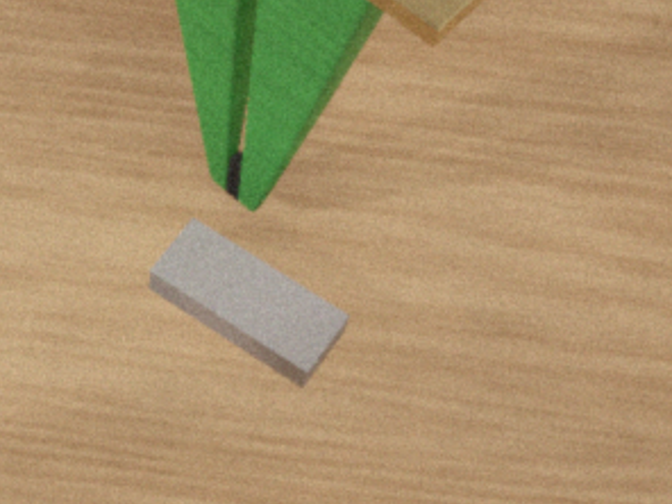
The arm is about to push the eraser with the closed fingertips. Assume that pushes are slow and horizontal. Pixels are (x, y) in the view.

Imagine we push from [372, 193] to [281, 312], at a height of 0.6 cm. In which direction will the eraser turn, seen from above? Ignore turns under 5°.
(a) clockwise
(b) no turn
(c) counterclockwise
a

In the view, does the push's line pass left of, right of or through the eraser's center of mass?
Right of it

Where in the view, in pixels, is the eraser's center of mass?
[247, 302]

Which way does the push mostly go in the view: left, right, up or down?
down
